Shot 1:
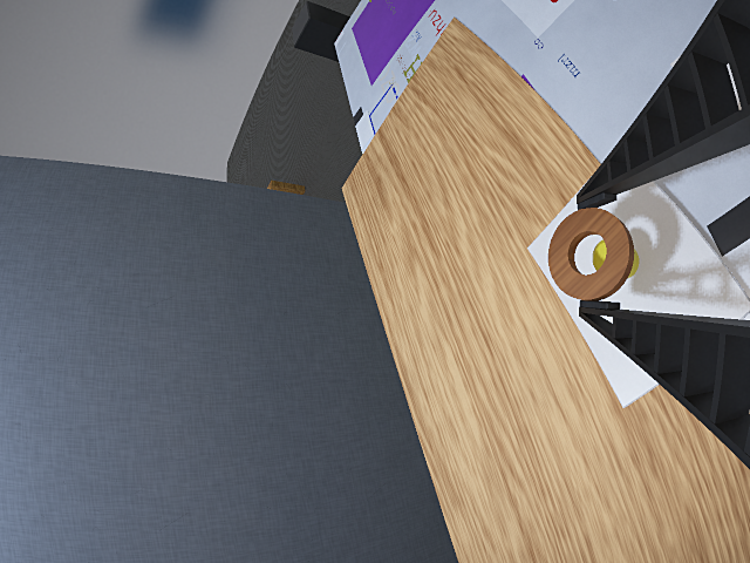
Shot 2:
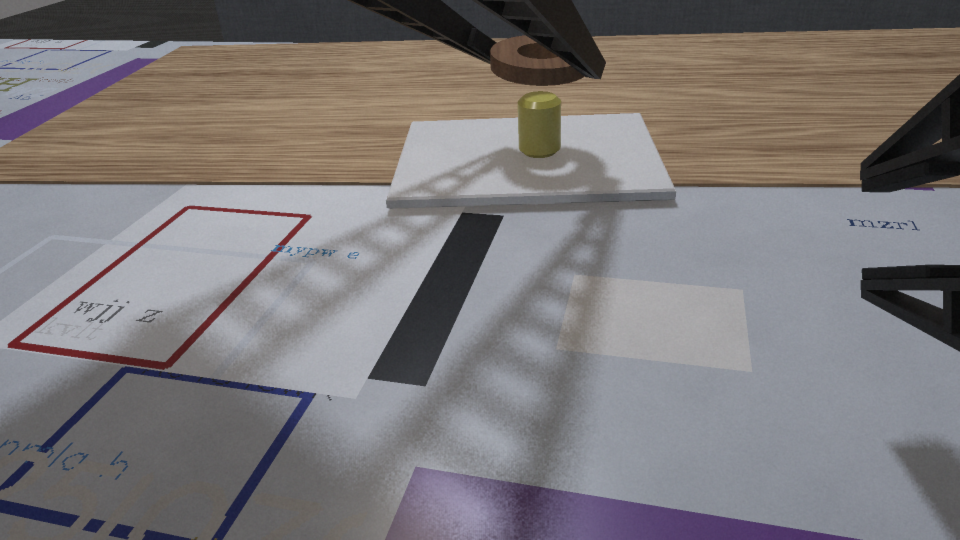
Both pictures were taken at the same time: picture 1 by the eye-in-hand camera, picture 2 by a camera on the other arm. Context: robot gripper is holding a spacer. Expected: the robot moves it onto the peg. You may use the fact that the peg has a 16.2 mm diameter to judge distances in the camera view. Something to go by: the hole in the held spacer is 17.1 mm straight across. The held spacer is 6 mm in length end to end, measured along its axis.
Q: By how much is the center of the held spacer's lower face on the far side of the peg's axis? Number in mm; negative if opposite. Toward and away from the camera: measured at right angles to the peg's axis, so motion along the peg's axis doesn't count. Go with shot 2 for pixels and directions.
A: +2

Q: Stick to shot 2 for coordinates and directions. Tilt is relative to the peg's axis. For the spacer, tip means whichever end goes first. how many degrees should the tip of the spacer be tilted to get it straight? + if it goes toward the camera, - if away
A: +4°

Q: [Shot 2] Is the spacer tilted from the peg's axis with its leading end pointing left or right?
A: Left

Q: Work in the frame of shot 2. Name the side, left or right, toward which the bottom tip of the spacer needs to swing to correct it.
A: right
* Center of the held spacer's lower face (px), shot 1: [593, 255]
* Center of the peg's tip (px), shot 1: [606, 256]
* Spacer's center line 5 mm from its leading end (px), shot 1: [587, 253]
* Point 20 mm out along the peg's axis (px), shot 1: [586, 250]
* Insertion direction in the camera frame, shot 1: [0.83, 0.08, 0.55]
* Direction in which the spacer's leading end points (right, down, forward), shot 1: [0.81, 0.15, 0.56]
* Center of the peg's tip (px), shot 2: [539, 96]
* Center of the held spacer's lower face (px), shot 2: [540, 67]
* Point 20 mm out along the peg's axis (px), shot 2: [538, 41]
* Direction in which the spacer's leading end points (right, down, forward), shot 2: [0.01, 0.81, 0.59]
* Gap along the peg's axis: 10 mm
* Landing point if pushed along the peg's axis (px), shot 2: [540, 94]
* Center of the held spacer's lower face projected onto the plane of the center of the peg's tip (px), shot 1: [603, 258]

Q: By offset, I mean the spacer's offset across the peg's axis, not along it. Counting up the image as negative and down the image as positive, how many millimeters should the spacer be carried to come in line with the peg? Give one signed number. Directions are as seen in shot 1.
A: -1 mm
